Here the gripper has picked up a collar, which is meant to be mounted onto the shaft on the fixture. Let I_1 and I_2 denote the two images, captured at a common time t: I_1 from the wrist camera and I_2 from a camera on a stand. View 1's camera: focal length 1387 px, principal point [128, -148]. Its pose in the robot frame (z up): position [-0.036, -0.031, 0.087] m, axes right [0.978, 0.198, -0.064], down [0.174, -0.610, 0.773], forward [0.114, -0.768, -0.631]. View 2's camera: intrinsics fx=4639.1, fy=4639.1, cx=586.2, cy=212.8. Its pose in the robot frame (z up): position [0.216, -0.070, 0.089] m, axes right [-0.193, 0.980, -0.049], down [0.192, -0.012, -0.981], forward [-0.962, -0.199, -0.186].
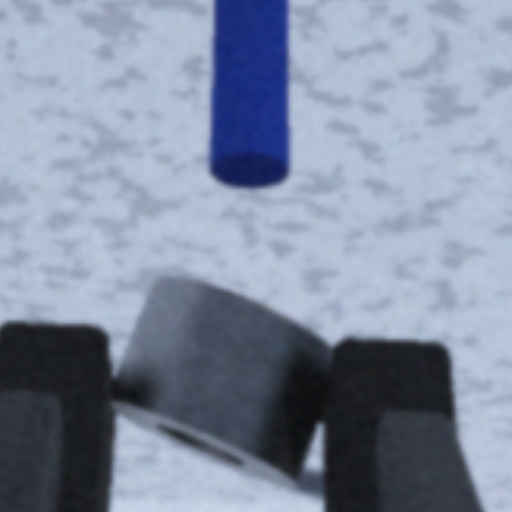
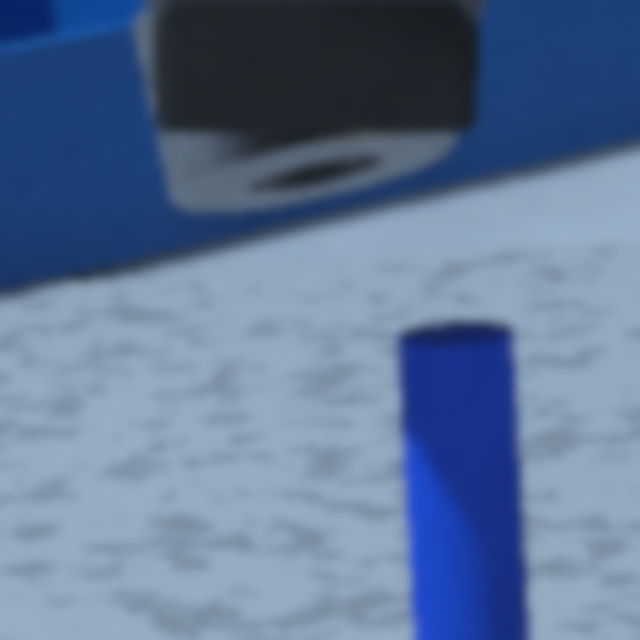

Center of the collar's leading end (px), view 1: [245, 317]
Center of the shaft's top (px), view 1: [249, 171]
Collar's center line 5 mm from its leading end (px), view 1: [222, 383]
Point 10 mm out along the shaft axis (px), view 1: [248, 301]
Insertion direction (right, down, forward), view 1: [0.06, -0.77, 0.63]
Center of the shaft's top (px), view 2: [455, 332]
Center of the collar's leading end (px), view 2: [316, 174]
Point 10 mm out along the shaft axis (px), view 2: [444, 141]
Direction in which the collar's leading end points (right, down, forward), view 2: [0.22, 0.96, -0.15]
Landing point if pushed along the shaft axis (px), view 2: [326, 340]
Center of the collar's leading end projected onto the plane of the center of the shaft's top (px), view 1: [247, 209]
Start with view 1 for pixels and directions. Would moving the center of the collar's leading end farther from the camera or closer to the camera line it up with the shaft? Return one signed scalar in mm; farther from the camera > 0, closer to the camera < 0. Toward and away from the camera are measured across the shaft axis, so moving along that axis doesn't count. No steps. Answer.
-7
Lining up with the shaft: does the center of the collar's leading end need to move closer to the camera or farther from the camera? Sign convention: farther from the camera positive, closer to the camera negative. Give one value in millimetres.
-7
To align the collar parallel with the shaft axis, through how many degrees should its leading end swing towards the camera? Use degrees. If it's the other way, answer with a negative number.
-9
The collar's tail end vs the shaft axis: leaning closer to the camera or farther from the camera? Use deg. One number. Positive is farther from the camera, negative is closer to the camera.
9
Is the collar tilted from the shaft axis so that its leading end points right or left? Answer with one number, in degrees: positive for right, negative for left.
20
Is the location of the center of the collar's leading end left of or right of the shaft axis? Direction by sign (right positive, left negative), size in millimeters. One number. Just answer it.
0
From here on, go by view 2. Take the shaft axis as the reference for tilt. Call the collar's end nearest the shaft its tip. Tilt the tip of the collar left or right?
Left
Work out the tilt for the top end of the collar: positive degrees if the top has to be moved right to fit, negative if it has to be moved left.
+9°
